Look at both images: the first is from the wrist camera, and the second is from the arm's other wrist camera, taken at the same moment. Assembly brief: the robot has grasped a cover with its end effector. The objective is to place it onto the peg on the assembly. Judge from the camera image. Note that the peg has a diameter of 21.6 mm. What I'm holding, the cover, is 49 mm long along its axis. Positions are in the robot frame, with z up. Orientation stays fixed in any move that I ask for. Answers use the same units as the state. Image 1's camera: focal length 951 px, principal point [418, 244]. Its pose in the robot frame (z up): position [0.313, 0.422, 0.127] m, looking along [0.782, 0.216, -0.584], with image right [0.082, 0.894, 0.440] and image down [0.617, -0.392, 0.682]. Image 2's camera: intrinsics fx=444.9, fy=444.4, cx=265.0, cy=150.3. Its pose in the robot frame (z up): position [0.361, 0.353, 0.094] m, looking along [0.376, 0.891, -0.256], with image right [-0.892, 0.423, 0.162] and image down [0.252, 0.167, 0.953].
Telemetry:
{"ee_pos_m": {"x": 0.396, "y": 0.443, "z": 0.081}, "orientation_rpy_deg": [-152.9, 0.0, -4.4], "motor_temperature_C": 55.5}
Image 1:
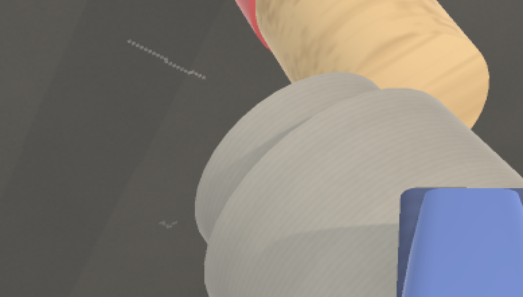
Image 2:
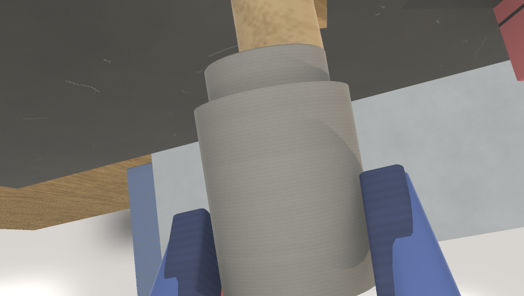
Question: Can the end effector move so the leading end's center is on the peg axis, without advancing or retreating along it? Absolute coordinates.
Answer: {"x": 0.397, "y": 0.459, "z": 0.081}
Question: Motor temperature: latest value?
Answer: 55.5 C
